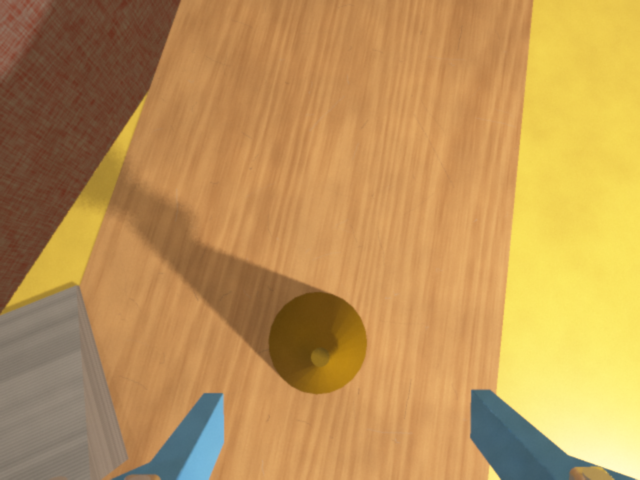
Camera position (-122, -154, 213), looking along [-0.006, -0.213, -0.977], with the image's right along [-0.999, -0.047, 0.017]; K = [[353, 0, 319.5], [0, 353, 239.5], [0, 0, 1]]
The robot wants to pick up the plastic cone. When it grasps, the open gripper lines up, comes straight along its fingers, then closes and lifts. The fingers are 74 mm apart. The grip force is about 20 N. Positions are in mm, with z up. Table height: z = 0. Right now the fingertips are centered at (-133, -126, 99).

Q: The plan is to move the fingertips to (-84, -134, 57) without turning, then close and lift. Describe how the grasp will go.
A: A finger hits the plastic cone on the way in.

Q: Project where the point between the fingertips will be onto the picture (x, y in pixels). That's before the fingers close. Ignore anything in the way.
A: (221, 361)

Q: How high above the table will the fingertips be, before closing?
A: 57 mm
